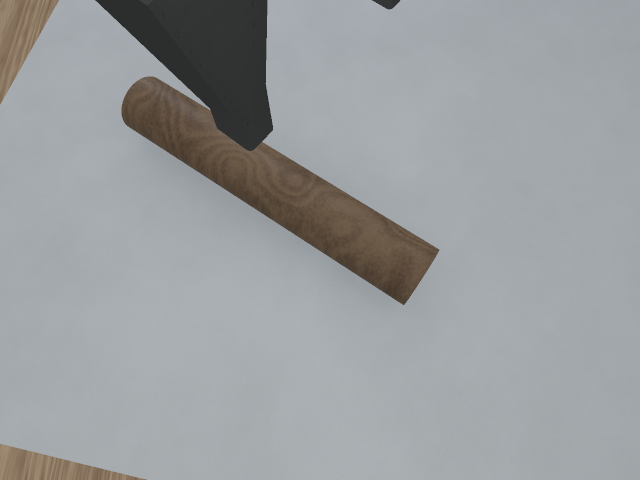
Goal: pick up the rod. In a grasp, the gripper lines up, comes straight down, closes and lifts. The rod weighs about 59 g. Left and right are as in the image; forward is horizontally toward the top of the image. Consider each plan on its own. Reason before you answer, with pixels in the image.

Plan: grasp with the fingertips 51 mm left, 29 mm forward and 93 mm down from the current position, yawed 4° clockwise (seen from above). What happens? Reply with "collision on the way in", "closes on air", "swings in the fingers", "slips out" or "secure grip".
Open fingertips: (175, 183) and (249, 119)
Their height above the table: 10 mm
Way in: clear.
The fingers overlap it by 18 mm from their tips.
Width at the pads: 29 mm
Once gripped, the pads press on it about 5° from head-on.
Weight: about 59 g
Center of mass: (272, 183), 36 mm horizontally from the middle of where it's gripped
The pads can hold that.
Answer: secure grip

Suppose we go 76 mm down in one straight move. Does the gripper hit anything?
Path of the gripper's tip: (318, 55) to (318, 187)
Height above the table: 104 mm to 28 mm
Nothing is in the way.
Answer: No.

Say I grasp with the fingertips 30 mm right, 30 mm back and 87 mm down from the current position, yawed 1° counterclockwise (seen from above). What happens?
Open fingertips: (354, 308) and (419, 220)
Their height above the table: 16 mm
Way in: clear.
The fingers overlap it by 12 mm from their tips.
Width at the pads: 27 mm
Once gripped, the pads press on it about 15° from head-on.
Weight: about 59 g
Center of mass: (272, 183), 65 mm horizontally from the middle of where it's gripped
The pads can hold that.
Answer: It's held firmly, and lifts cleanly.

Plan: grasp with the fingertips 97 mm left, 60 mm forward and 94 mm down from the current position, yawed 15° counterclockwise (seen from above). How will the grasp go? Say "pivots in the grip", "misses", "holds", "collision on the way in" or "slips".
Open fingertips: (103, 136) and (154, 64)
Their height above the table: 10 mm
Way in: clear.
Between the pads: nothing. They close 4 mm to the side of it.
Answer: misses

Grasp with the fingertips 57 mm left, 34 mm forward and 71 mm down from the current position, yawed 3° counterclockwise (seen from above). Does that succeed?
Open fingertips: (153, 154) and (226, 79)
Their height above the table: 32 mm
Way in: clear.
Between the pads: nothing. They close 4 mm short of it.
Answer: No.
